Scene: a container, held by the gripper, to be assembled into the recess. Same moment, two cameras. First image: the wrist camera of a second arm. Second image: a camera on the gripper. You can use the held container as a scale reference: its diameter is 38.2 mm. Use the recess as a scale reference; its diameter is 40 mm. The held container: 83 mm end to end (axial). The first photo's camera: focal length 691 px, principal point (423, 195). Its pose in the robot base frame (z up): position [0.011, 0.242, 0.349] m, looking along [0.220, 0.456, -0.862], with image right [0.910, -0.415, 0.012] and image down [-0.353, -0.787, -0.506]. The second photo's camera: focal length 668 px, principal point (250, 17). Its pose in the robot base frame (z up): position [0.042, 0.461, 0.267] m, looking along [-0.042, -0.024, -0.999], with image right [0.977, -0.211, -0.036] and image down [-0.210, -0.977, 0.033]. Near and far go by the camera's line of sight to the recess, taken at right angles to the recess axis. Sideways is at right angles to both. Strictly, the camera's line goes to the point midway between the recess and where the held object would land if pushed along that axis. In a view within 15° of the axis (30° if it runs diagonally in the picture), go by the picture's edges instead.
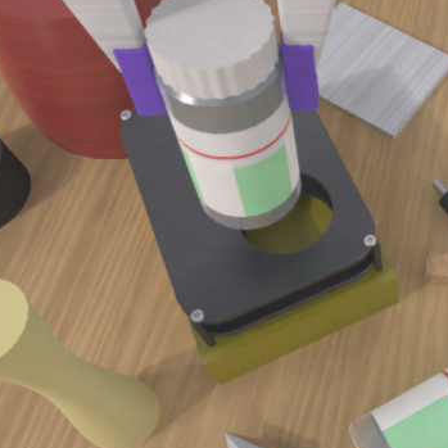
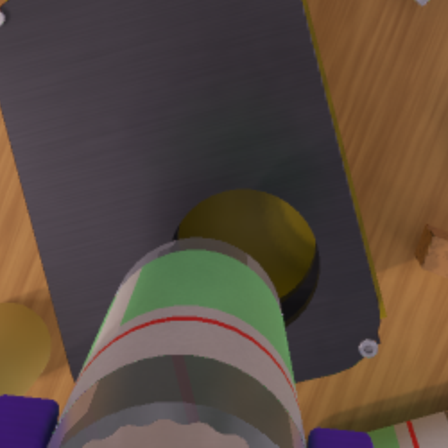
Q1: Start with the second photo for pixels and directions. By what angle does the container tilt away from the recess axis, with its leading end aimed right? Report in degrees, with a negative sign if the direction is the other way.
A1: -3
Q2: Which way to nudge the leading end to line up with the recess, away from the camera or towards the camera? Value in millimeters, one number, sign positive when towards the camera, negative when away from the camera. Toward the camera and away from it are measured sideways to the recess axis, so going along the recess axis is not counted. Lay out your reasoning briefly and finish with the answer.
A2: The second photo: leading end at (197, 320), recess at (243, 264)
The first photo: leading end at (251, 190), recess at (285, 211)
Let g be the gap along the axis, d the offset away from the second photo's camera, and s the offset to the right in the second photo
s ≈ -8.8 mm
In the second photo it looks 13.0 mm out along the axis: 0.38 g + 0.92 d + 0.06 s = 13.0
In the first photo it looks 11.9 mm out along the axis: 0.51 g - 0.81 d - 0.28 s = 11.9
Solving: g = 25.3 mm, d = 4.3 mm
So: +4.3
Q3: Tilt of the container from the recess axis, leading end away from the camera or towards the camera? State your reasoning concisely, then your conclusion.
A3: Leading end at (197, 320)
30 mm back along its center line: (188, 390)
If it were straight, that would be at (177, 400)
The difference has a component of 11.6 px towards the camera
At about 5.41 px/mm, that's 11.6 / 5.41 = 2.1 mm
Its tail end leans asin(2.1 / 30) = 4° that way, so its leading end points away from the camera
So: Away
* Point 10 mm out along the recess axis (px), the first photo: (281, 199)
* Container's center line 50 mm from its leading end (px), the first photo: (229, 102)
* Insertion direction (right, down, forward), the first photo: [-0.01, 0.51, 0.86]
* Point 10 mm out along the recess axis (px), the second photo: (242, 280)
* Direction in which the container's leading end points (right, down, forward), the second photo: [-0.03, 0.03, 1.00]
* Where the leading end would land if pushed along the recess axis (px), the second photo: (208, 273)
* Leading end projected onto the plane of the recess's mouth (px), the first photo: (263, 221)
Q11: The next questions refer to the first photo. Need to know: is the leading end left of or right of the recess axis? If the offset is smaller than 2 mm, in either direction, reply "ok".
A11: Left
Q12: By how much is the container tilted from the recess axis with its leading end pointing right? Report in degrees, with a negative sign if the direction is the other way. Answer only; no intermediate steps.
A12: -4
